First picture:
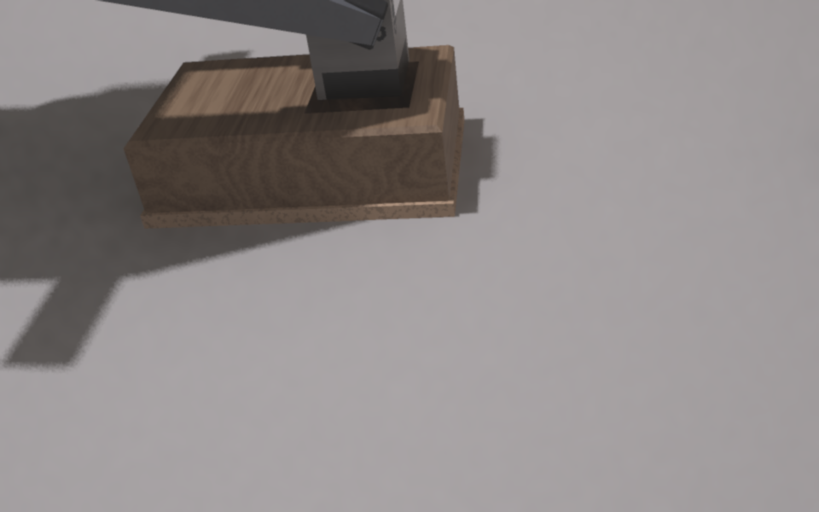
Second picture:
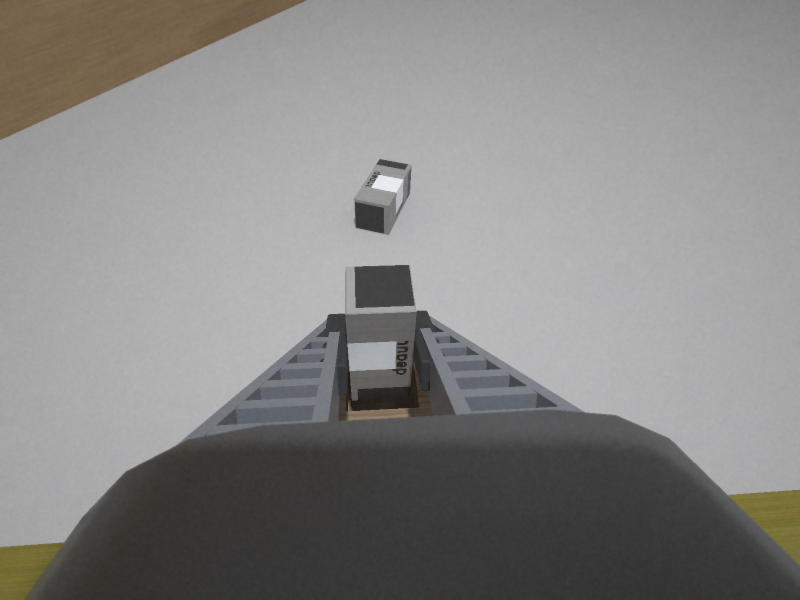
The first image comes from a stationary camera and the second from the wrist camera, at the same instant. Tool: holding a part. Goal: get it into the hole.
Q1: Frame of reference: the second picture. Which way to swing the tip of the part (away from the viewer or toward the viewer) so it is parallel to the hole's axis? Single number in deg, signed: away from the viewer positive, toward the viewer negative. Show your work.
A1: Tip at (379, 375)
30 mm back along its center line: (379, 317)
If it were straight, that would be at (379, 318)
The difference has a component of 0.5 px away from the viewer
At about 2.48 px/mm, that's 0.5 / 2.48 = 0.2 mm
Its back end leans asin(0.2 / 30) = 0° that way
=> 0
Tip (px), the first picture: (365, 80)
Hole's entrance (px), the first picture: (363, 86)
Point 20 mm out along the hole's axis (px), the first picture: (350, 4)
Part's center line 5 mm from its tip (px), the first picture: (362, 60)
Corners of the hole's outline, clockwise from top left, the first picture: (322, 67), (419, 61), (409, 107), (303, 113)
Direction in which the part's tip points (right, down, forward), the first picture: [0.10, 0.80, 0.59]
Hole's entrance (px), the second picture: (381, 379)
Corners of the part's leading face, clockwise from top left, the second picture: (351, 354), (404, 352), (409, 397), (351, 401)
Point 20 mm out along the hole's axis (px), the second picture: (381, 342)
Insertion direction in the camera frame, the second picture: [-0.03, 0.69, 0.72]
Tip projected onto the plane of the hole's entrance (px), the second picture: (379, 377)
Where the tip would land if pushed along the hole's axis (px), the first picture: (365, 85)
